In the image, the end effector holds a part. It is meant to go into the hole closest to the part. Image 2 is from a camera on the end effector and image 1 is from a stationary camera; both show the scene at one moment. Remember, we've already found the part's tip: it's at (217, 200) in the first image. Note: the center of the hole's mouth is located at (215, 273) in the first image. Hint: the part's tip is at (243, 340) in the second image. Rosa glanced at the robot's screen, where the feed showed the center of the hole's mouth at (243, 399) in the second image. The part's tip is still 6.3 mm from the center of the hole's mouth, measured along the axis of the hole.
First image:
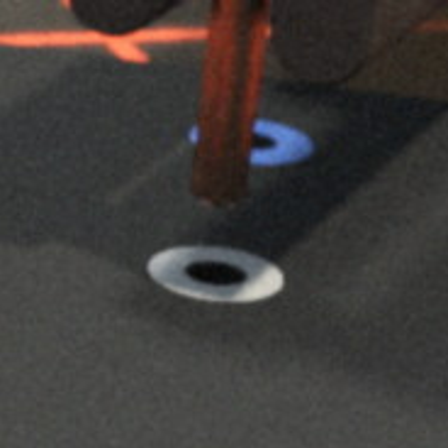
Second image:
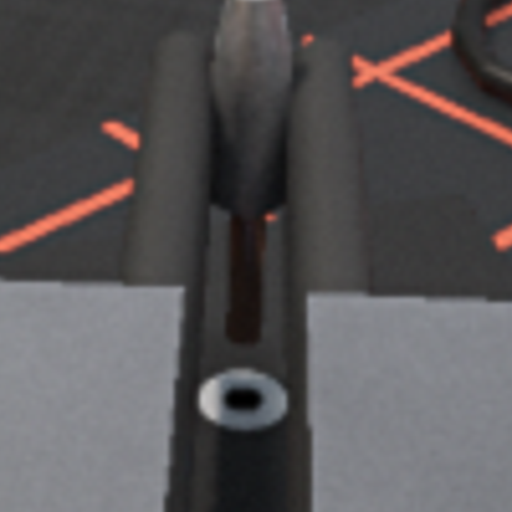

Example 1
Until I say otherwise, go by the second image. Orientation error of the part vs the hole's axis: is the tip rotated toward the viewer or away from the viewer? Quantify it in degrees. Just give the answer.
0°
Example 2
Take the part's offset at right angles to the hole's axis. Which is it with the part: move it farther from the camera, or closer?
Move it closer to the camera, 2 mm.
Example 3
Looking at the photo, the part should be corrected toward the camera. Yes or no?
Yes
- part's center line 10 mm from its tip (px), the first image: (233, 63)
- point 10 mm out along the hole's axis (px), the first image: (231, 141)
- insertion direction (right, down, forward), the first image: [-0.09, 0.87, 0.48]
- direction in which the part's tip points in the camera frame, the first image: [-0.09, 0.87, 0.48]
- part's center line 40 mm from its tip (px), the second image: (254, 9)
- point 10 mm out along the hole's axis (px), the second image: (245, 321)
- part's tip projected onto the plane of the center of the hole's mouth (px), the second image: (242, 388)
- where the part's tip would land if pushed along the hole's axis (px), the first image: (207, 282)
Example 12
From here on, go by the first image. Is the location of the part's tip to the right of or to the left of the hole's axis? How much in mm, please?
left, 1 mm
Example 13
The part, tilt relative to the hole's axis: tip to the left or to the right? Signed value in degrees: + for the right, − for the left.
0
